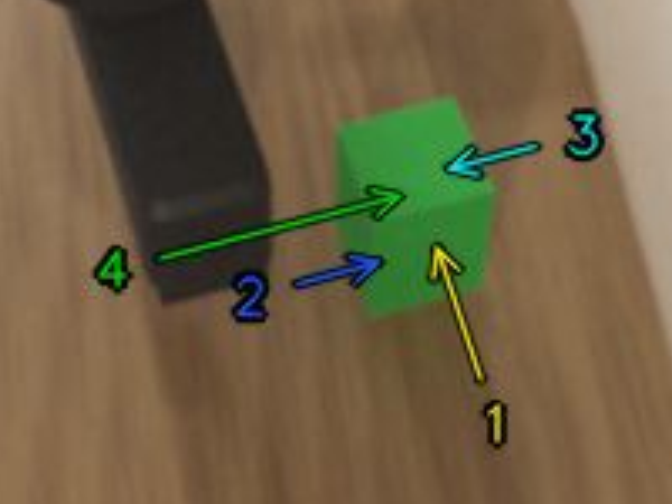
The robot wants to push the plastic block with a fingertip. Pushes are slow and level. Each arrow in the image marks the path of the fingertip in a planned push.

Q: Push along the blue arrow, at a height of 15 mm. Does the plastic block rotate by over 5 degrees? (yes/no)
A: yes
